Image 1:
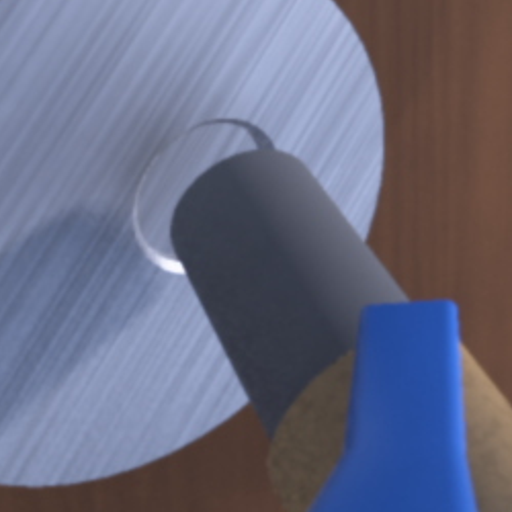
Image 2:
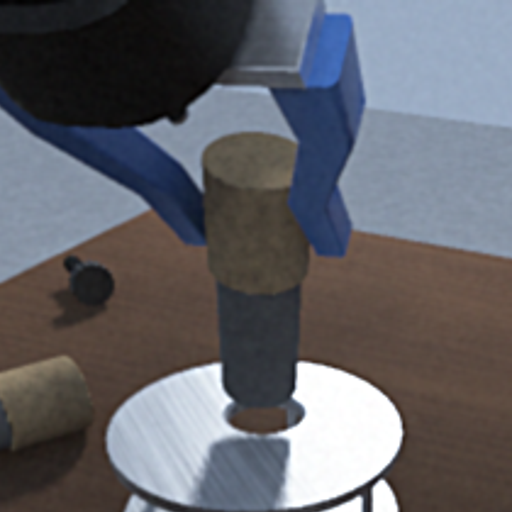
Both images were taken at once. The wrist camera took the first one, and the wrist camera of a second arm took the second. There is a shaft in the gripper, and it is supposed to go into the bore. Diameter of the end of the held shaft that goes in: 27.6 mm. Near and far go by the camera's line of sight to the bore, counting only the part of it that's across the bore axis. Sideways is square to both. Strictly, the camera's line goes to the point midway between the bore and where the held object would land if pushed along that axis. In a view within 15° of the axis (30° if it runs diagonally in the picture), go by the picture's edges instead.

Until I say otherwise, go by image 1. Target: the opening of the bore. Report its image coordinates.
(211, 196)
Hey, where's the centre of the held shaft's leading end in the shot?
(245, 214)
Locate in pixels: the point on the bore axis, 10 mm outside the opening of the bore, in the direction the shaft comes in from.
(239, 217)
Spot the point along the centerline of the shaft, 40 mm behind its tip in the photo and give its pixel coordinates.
(343, 370)
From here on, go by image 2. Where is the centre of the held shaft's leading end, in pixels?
(259, 382)
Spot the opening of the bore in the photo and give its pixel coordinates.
(265, 412)
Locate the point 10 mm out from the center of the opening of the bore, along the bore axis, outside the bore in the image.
(263, 388)
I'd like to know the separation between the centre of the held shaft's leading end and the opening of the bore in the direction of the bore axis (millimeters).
12.0 mm
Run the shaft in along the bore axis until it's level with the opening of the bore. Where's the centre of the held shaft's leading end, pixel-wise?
(261, 411)
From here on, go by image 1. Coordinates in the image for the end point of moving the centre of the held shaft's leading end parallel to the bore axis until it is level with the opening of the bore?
(211, 188)
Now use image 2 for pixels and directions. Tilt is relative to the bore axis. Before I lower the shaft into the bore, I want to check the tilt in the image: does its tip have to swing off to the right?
Yes
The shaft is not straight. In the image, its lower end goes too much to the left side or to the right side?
left
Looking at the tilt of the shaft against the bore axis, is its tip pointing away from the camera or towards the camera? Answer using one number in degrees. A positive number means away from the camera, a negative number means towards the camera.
13.8
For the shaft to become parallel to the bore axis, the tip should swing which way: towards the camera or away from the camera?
Towards
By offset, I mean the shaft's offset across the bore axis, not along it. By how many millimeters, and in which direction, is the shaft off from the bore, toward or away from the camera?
1.0 mm away from the camera
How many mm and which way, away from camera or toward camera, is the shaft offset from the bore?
1.0 mm away from the camera.
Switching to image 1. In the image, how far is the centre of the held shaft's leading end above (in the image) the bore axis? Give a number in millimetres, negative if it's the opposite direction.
1.2
